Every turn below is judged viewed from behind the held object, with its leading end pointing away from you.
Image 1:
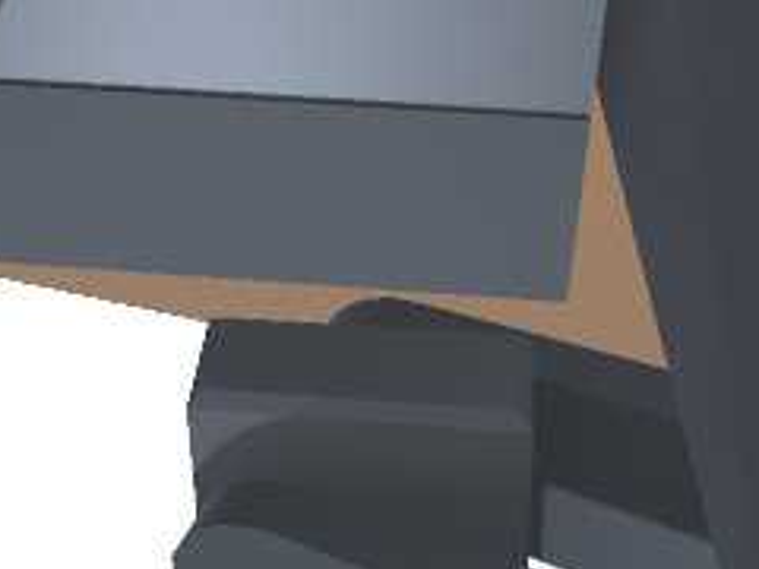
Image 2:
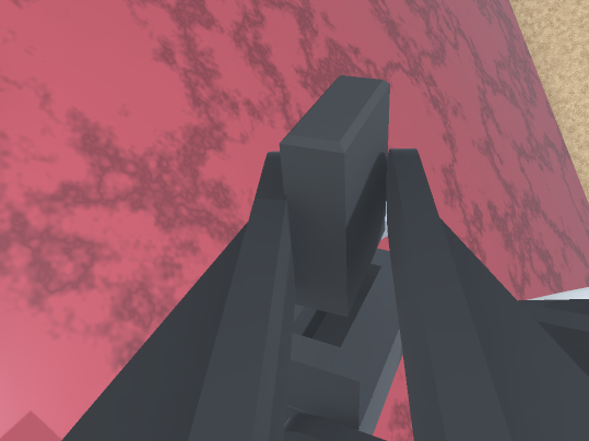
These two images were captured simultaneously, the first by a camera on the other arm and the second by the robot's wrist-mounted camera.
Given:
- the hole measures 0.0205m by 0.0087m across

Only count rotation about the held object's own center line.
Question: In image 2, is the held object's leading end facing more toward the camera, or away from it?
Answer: Away

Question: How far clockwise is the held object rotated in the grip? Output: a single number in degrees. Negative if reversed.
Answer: 19
